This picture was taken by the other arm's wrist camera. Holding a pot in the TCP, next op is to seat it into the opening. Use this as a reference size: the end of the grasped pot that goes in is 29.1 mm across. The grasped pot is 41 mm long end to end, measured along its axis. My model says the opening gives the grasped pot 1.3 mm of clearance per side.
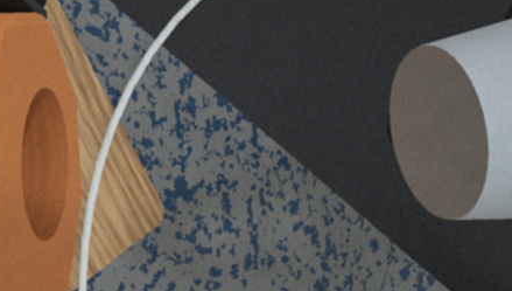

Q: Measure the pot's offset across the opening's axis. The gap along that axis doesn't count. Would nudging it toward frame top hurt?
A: Yes
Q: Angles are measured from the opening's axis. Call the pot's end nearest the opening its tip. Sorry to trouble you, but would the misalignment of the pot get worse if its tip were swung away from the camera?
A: No
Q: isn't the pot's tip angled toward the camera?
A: yes
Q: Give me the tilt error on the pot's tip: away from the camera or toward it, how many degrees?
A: Toward the camera, 10°
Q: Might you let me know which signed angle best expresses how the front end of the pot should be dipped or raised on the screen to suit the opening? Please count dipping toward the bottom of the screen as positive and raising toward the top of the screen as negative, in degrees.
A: -9°
